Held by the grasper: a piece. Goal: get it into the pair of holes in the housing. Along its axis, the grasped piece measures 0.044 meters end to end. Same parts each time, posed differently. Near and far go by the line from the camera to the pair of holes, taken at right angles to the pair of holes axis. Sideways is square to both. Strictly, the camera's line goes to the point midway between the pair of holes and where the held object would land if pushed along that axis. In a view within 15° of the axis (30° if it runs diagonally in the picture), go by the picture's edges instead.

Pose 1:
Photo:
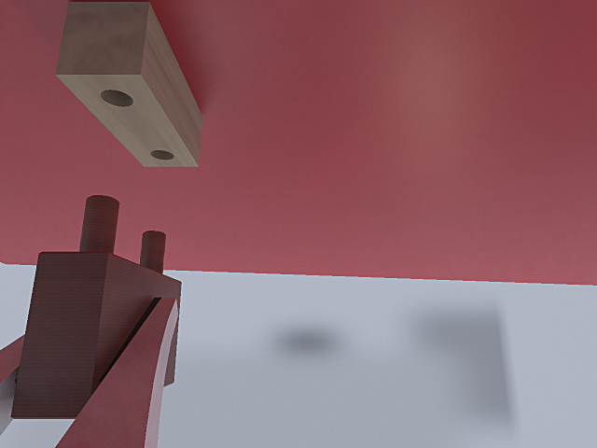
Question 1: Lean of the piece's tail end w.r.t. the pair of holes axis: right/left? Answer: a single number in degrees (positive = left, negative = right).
0.0
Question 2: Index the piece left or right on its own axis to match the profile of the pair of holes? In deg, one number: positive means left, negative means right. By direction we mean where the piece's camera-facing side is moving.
0.0
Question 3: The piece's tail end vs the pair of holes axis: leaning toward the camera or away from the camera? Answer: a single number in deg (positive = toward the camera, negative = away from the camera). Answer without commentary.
0.0
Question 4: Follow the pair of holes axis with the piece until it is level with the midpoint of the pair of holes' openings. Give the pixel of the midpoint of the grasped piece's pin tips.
[142, 130]
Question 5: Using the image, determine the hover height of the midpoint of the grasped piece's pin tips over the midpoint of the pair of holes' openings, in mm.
25.8 mm

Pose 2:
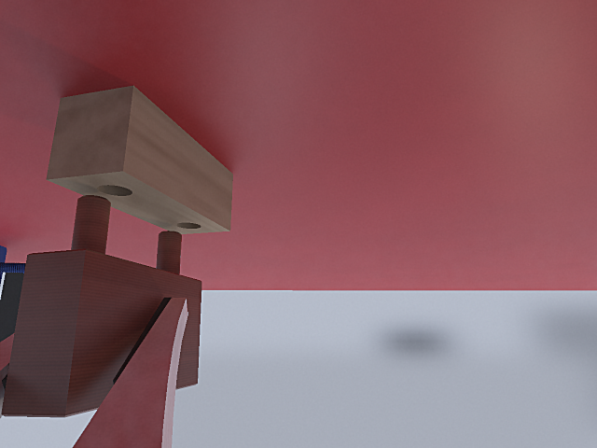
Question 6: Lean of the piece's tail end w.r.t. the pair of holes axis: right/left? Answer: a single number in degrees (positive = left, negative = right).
-1.0
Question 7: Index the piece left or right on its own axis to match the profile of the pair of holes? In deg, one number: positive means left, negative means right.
1.6
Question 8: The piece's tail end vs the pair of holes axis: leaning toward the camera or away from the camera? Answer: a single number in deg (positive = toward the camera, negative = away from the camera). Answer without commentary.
1.3
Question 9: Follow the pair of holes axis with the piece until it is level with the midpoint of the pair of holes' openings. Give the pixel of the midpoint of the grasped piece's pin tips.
[138, 212]
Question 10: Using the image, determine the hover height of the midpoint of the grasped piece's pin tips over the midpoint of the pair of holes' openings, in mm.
1.8 mm

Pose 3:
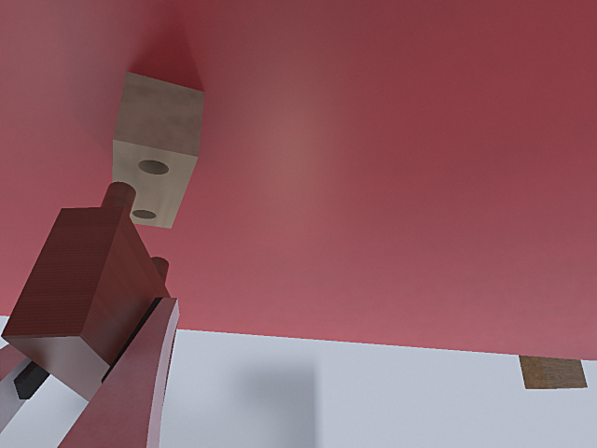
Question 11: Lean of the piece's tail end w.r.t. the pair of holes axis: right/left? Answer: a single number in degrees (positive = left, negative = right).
5.6
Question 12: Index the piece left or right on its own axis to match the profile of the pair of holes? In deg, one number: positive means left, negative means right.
-23.9
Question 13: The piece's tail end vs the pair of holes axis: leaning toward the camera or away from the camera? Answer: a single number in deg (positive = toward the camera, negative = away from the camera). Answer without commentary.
17.5
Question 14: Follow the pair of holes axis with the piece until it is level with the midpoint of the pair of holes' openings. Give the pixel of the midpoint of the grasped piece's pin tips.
[146, 200]
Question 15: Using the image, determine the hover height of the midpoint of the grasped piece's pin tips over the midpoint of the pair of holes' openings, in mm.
9.2 mm

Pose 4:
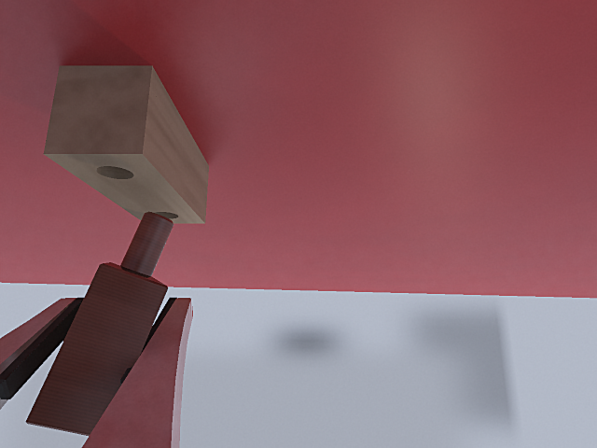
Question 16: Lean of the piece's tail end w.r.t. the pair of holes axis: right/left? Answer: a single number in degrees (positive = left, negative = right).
17.4
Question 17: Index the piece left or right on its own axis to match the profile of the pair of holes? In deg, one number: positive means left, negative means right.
25.5
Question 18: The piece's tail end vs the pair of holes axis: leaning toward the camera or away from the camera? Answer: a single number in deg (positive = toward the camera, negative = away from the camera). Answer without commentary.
-8.2
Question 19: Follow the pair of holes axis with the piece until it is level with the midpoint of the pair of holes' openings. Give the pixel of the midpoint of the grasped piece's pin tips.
[157, 204]
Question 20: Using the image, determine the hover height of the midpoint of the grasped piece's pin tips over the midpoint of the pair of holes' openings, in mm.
5.0 mm

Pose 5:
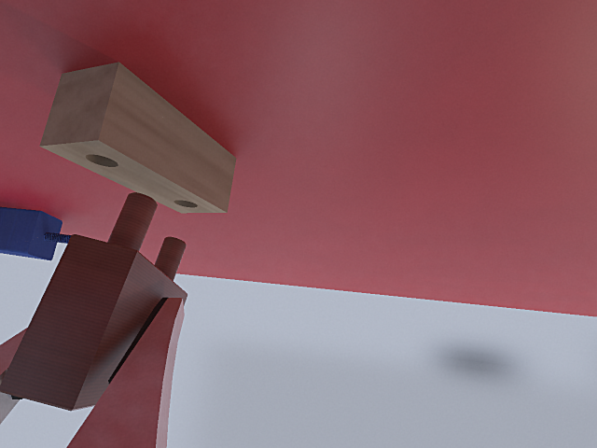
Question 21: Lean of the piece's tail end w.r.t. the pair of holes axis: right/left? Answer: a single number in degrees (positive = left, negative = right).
9.0
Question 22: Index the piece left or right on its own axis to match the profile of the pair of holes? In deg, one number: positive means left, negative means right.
24.7
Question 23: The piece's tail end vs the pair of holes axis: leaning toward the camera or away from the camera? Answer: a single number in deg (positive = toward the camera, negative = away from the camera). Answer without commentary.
2.6
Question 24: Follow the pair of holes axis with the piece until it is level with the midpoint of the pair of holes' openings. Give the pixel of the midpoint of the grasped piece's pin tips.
[169, 186]
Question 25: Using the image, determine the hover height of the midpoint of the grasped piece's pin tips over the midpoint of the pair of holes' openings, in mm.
10.3 mm

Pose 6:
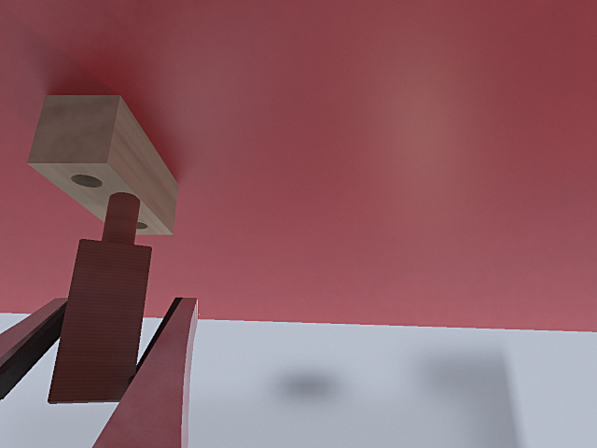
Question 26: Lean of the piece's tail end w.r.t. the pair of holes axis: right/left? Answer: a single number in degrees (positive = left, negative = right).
-0.3
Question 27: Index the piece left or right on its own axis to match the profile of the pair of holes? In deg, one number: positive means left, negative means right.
24.8
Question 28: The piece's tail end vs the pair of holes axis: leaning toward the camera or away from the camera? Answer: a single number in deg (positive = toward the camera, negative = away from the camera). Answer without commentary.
0.0
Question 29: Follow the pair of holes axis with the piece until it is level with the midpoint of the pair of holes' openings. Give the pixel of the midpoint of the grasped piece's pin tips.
[126, 195]
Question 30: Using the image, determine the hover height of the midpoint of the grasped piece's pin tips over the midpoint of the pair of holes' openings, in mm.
7.3 mm

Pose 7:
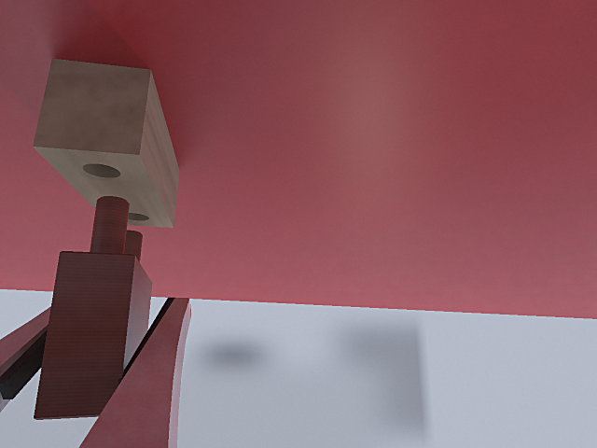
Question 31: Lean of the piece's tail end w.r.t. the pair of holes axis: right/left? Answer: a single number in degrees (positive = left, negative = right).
-1.1
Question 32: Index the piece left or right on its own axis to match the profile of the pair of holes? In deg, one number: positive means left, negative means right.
6.1
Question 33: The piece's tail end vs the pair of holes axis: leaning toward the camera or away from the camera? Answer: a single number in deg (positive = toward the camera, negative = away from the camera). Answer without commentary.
-1.5
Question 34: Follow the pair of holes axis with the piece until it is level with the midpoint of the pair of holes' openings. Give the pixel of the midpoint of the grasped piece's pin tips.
[125, 207]
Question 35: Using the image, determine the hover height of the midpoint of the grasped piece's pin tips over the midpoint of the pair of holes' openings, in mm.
3.1 mm

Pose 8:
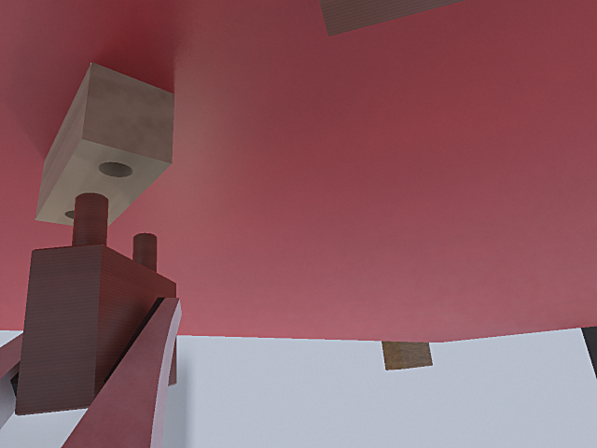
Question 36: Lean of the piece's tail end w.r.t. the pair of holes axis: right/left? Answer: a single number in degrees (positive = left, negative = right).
-2.3
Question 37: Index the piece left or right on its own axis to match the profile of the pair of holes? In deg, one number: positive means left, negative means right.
-40.8
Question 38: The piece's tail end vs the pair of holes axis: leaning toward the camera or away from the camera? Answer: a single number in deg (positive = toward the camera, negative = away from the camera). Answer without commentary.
-1.9
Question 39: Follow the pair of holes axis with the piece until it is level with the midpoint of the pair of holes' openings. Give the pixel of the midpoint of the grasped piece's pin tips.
[124, 201]
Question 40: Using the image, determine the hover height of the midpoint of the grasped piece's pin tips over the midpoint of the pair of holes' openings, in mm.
5.3 mm
